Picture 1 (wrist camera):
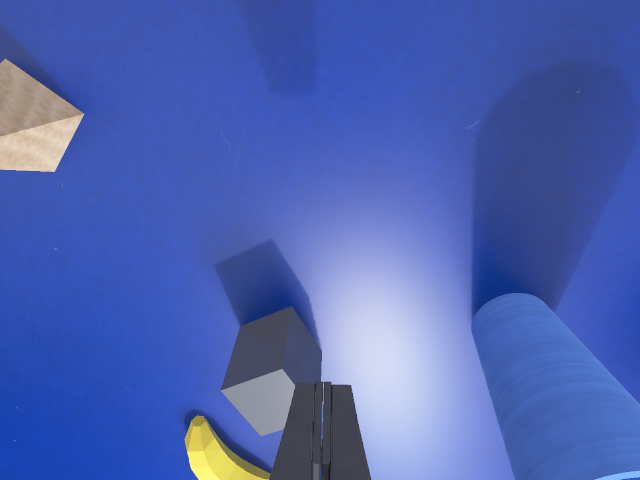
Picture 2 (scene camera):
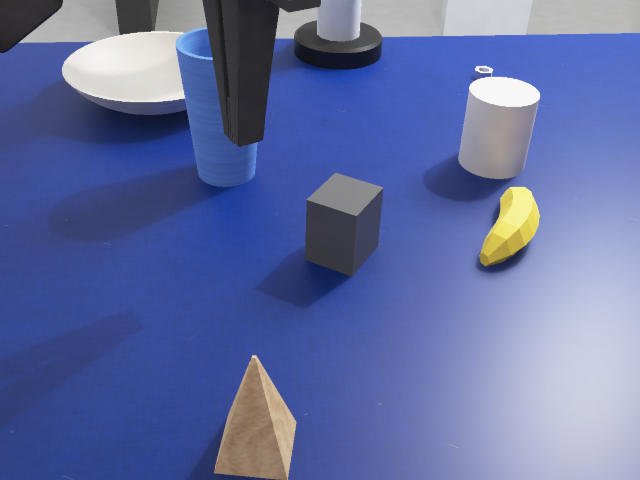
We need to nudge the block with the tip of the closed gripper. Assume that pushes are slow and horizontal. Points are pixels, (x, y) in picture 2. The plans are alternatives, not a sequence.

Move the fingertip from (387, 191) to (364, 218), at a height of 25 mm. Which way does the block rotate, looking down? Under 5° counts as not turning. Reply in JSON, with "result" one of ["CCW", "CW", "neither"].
{"result": "CW"}

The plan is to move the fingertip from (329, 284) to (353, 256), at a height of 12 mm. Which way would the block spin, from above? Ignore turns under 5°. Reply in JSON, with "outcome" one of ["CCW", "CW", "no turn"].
{"outcome": "CCW"}

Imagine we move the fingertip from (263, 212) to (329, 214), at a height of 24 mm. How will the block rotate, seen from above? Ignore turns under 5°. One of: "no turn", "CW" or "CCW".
CW

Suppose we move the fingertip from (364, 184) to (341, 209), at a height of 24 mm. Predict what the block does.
It slides, and turns counterclockwise by about 10° (seen from above).

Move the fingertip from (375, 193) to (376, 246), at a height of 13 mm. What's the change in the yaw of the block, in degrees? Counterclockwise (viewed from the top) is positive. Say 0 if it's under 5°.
-46
